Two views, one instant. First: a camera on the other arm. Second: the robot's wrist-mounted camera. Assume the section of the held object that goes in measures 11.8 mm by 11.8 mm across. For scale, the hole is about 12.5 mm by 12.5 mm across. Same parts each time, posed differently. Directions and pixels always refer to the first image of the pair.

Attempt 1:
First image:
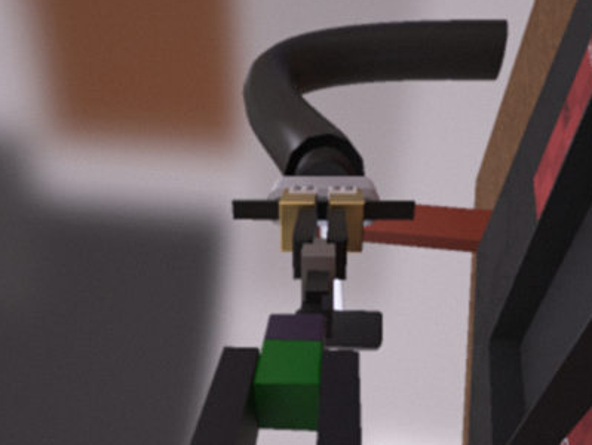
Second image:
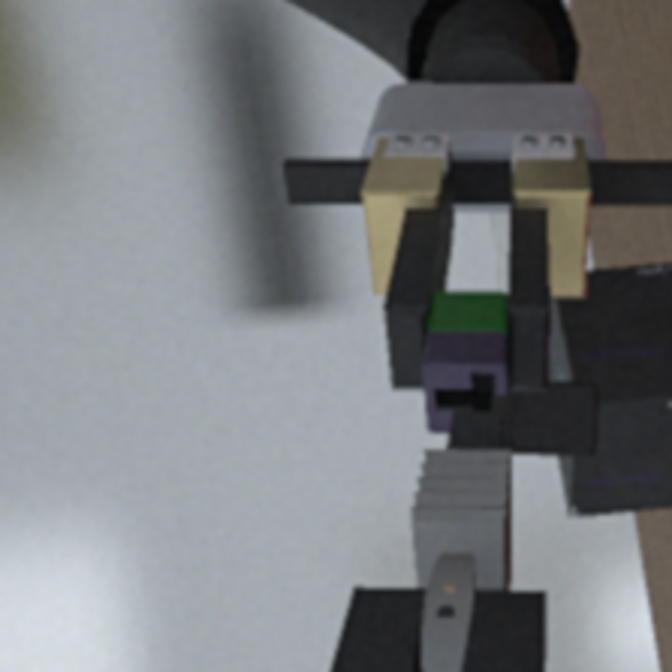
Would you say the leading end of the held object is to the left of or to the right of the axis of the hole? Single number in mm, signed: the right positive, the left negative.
5.5

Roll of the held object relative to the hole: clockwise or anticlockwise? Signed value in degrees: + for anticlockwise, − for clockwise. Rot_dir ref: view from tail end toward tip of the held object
0

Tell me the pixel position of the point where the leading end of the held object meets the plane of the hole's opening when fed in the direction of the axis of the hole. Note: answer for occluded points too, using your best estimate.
(312, 355)

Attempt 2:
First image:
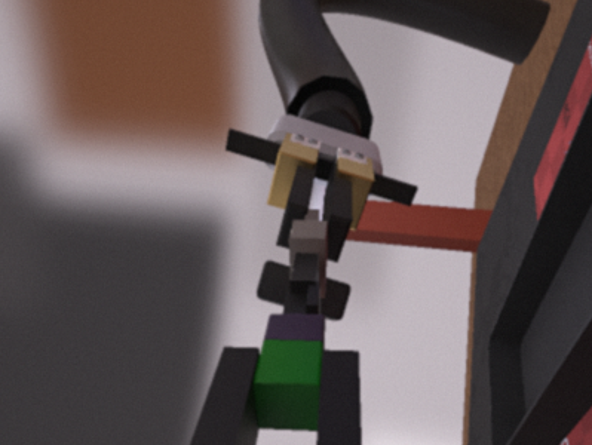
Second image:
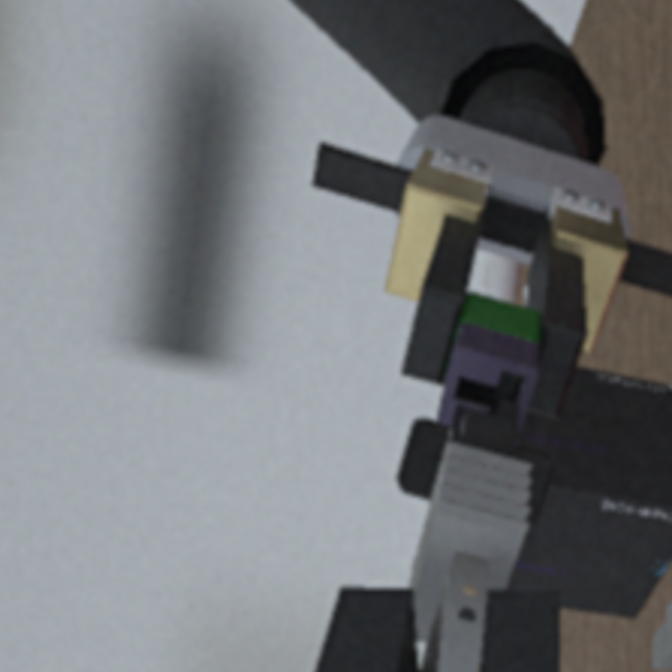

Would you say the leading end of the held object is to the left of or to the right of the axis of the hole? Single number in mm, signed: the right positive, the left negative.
0.0

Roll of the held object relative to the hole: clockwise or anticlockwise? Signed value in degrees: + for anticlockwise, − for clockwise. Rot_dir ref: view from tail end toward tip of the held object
0

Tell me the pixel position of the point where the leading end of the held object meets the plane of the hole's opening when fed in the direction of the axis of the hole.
(297, 336)

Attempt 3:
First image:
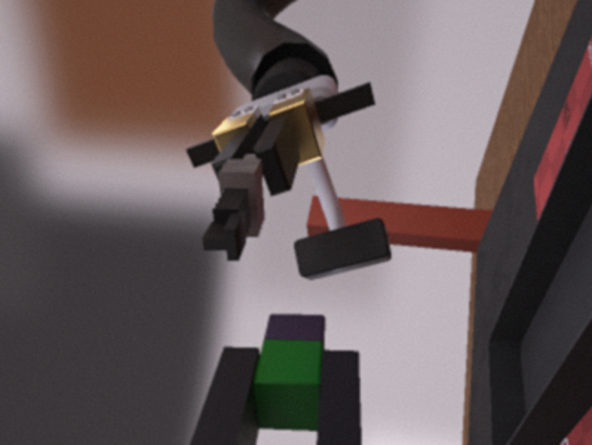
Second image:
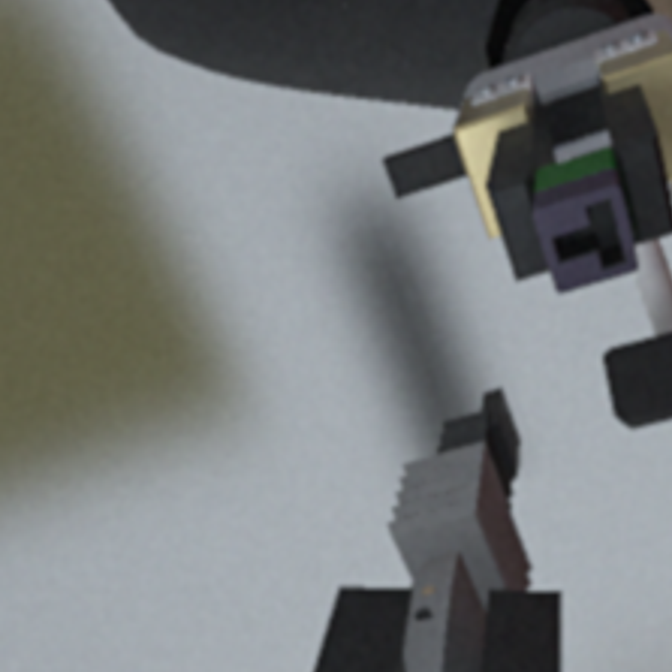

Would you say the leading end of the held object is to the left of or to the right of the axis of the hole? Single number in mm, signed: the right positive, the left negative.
-32.8

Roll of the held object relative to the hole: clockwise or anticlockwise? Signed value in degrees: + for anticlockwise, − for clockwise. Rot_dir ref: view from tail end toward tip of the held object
0

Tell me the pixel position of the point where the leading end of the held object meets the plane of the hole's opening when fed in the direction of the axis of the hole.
(203, 276)
